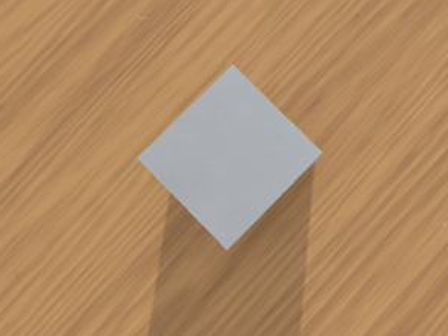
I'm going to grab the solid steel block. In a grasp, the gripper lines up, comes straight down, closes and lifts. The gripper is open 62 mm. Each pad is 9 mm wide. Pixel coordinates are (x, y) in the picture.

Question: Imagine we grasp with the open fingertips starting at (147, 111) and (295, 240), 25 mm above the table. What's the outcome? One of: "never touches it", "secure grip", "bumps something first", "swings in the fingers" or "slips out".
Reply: secure grip
